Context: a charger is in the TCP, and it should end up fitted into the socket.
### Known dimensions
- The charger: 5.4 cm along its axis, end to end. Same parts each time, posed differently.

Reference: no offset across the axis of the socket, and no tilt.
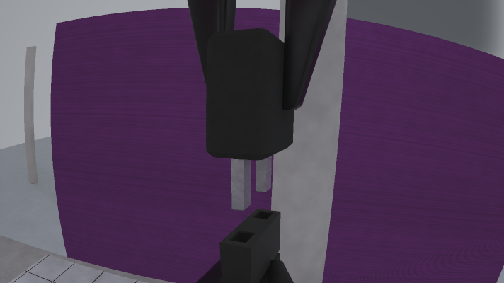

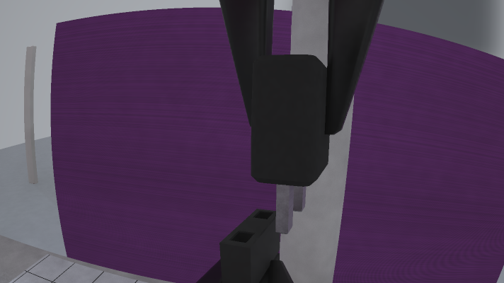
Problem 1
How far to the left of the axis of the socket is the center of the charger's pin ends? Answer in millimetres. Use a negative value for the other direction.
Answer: -13.7
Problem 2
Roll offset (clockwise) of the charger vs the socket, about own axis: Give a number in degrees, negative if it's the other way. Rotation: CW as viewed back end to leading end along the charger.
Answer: 0.0
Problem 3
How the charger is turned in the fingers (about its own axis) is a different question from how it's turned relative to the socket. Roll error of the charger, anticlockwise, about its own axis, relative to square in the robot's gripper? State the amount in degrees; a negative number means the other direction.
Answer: 0.0
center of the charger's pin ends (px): x=292, y=219
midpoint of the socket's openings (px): x=253, y=224

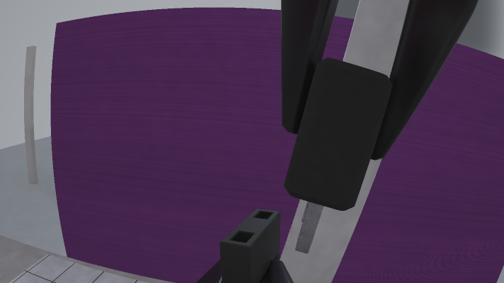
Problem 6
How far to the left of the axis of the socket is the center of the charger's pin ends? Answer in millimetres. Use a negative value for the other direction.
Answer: -17.8
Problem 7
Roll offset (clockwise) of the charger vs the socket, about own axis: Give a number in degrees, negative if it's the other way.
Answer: -6.9
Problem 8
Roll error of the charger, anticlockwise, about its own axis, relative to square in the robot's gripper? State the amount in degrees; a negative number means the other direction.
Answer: 14.4
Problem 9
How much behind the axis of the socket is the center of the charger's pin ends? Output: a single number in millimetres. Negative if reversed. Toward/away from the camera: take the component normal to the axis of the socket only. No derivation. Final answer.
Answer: -8.4
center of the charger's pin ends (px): x=304, y=233
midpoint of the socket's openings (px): x=253, y=224

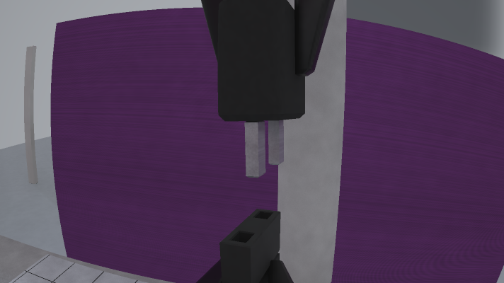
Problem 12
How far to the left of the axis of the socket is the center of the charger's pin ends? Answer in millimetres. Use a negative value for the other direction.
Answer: -4.6
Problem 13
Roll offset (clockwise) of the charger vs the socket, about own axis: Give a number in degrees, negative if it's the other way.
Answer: 0.0
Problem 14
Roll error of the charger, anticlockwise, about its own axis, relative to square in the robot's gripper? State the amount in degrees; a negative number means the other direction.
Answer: 0.0
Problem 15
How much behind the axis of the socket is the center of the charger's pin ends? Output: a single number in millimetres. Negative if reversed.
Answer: -2.1
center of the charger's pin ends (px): x=267, y=169
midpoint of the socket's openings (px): x=253, y=224

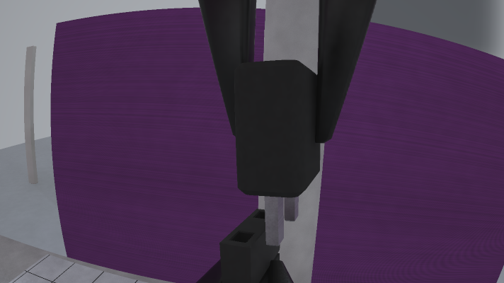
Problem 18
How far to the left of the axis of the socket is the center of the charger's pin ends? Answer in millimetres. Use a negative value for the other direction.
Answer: -10.8
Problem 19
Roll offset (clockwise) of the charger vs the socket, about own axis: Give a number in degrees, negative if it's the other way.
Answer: 0.0
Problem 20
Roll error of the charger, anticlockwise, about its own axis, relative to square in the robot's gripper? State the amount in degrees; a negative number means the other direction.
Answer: -5.9
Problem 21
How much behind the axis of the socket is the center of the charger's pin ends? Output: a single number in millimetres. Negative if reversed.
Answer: -4.8
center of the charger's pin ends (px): x=284, y=229
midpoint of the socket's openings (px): x=253, y=224

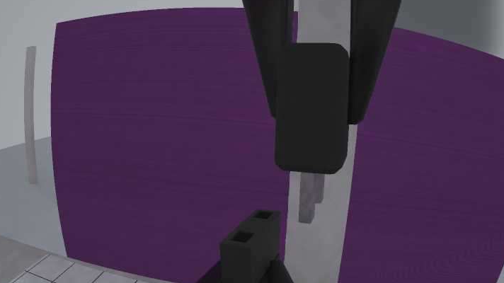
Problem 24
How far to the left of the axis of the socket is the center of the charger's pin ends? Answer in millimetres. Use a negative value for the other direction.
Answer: -20.7
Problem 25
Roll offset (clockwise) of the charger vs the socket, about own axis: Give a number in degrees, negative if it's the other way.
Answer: 0.0
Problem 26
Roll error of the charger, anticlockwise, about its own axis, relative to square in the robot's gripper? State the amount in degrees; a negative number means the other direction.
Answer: 0.0
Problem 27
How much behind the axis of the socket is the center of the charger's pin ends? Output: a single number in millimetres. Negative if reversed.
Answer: -0.4
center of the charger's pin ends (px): x=312, y=210
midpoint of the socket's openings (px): x=253, y=224
